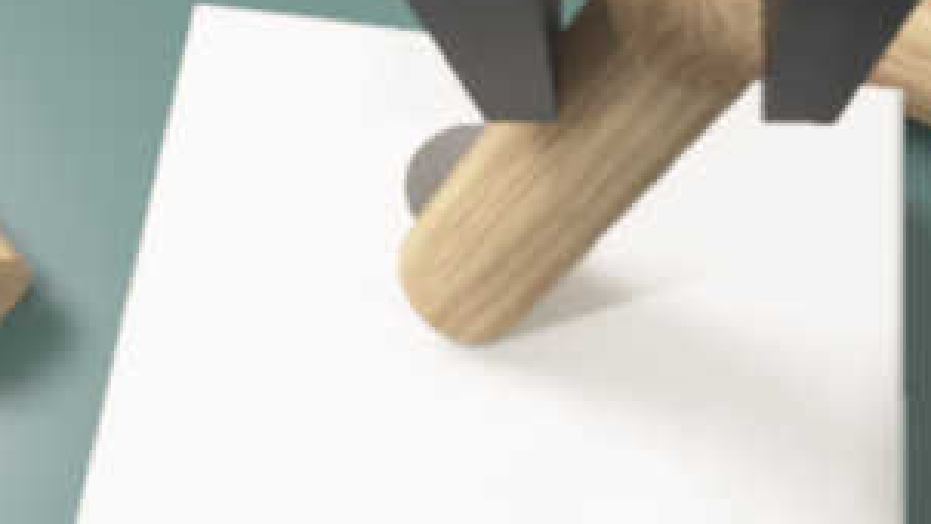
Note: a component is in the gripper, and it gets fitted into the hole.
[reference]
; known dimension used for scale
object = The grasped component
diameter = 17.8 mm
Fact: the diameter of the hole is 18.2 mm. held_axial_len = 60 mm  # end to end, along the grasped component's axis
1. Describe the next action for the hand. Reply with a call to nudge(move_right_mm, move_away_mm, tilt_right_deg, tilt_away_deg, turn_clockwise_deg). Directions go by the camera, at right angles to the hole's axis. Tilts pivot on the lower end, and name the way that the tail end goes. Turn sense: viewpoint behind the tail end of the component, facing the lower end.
nudge(0.2, 13.8, -19, -5, 0)
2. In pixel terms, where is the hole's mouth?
(474, 185)
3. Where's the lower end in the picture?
(465, 275)
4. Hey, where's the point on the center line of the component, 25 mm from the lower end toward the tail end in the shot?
(545, 182)
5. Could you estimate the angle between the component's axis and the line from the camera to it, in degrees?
33
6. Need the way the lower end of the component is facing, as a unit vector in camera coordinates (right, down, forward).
[-0.42, 0.48, 0.77]
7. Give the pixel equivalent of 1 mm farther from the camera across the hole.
7.0
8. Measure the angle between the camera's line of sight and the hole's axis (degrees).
26
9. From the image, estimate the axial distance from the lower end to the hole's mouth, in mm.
3.1
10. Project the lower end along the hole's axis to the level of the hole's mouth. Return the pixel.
(464, 284)
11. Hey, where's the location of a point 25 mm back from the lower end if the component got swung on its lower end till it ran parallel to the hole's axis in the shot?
(472, 186)
